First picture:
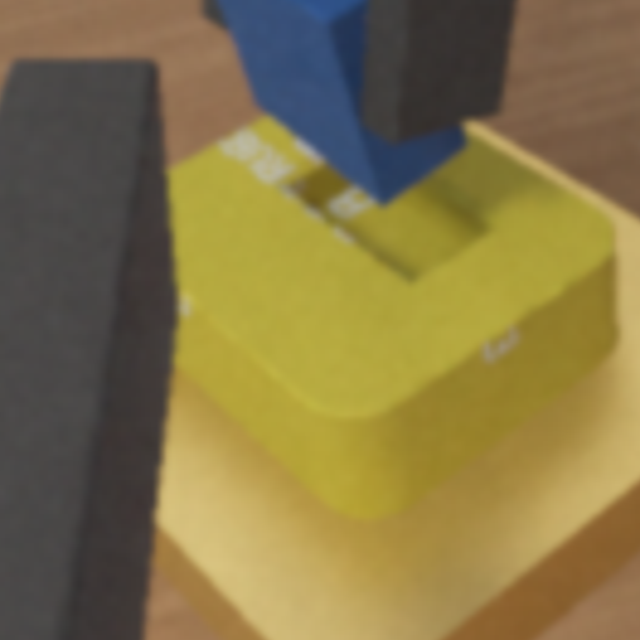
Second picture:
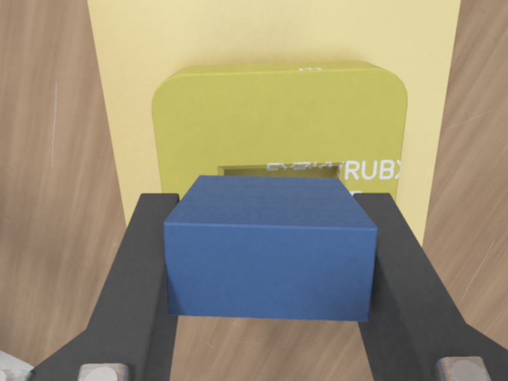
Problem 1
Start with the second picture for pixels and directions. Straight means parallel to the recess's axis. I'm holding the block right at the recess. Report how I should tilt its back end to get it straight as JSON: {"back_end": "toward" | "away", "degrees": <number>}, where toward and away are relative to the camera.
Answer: {"back_end": "away", "degrees": 9}

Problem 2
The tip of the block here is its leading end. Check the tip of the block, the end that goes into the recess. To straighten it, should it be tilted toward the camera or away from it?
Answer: Toward the camera

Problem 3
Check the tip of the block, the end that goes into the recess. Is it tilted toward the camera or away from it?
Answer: Away from it

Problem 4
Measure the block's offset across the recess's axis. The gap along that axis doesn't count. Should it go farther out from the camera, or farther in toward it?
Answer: Farther out from the camera, 8.1 mm.

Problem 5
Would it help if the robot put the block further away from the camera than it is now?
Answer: Yes

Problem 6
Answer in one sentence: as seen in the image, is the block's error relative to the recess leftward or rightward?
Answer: Its error is leftward.

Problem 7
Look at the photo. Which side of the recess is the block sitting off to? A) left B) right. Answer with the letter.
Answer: A

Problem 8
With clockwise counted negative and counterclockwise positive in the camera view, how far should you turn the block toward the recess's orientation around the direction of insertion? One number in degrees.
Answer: +3°
